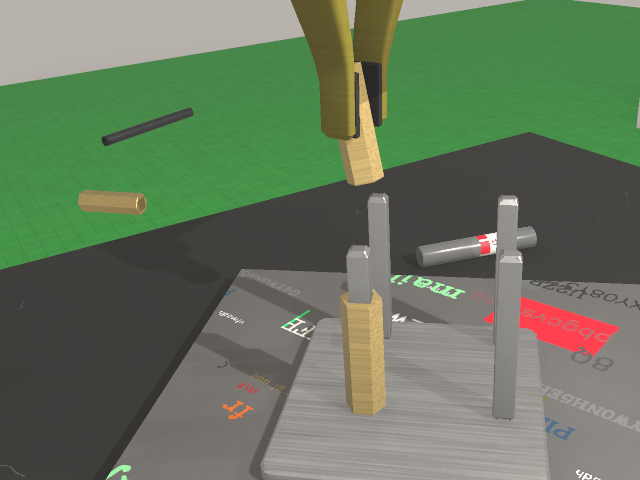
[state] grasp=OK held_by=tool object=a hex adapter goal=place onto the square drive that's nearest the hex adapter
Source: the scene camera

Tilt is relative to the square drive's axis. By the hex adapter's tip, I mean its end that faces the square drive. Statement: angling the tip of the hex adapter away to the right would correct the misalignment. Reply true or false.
false
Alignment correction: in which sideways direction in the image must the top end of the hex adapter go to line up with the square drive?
Right
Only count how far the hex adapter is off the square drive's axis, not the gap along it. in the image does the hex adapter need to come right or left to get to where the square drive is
right
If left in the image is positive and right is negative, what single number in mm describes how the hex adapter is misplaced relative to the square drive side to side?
+4 mm
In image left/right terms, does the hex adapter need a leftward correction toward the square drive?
No
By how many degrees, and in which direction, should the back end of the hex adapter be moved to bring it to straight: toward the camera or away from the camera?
7°, toward the camera
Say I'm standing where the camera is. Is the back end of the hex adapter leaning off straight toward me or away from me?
Away
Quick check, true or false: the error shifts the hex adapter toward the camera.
False
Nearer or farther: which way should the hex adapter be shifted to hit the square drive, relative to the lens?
Nearer
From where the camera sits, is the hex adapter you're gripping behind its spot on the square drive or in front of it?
Behind
